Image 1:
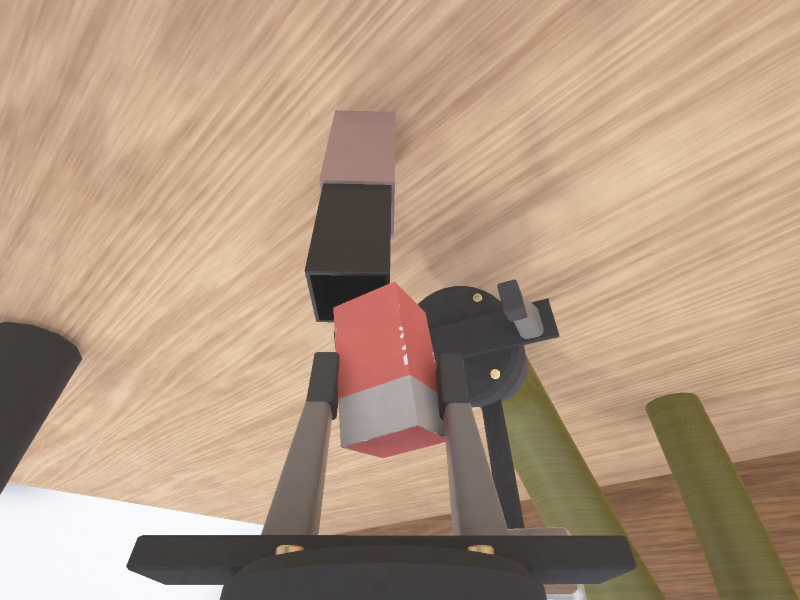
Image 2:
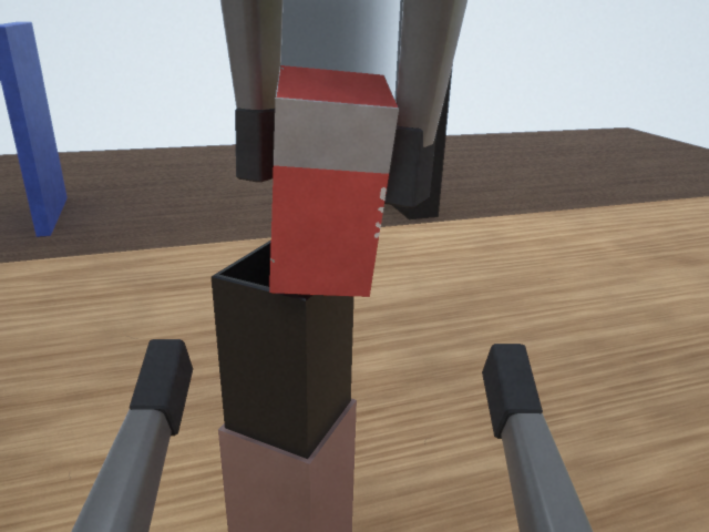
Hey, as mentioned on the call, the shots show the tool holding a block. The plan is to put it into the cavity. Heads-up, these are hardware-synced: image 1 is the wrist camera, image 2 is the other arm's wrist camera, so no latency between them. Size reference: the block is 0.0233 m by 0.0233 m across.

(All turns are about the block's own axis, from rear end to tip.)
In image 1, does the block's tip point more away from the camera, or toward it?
Away
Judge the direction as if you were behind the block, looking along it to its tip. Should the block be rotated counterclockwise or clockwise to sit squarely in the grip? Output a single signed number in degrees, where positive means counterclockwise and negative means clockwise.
-29
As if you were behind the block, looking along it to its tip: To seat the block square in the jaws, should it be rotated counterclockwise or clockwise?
Clockwise
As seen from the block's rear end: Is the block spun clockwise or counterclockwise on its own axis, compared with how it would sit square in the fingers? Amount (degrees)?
Counterclockwise, 29°
